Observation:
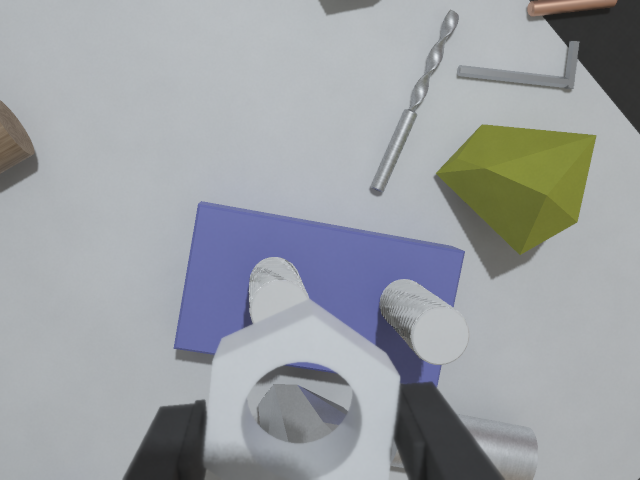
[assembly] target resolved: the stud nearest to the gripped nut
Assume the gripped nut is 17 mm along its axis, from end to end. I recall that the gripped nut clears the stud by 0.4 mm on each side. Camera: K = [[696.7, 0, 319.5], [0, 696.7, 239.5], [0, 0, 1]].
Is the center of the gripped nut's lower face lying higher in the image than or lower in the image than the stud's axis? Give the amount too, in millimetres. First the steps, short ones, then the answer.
Leading end at [299, 391], stud at [280, 310]
Gap along the axis ≈ 82.9 mm
Pushed straight on, it lands at [280, 305]
Its miss has a component of 4.7 px up in the image
Scale that way ≈ 3.14 px/mm
Offset = 4.7 / 3.14 = 1.5 mm
So: 1.5 mm higher

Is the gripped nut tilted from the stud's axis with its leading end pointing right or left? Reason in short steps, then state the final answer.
Leading end at [299, 391]
10 mm back along its center line: [300, 408]
If it were straight, that would be at [303, 409]
The difference has a component of 2.8 px left
At about 5.51 px/mm, that's 2.8 / 5.51 = 0.5 mm
Its rear end leans asin(0.5 / 10) = 3° that way, so its leading end points right
So: right

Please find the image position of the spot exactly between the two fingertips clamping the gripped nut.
[299, 414]

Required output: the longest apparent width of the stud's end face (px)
58

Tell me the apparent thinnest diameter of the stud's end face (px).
56

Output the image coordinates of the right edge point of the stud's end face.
[309, 310]

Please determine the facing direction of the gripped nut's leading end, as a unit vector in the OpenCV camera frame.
[-0.05, -0.08, 1.00]
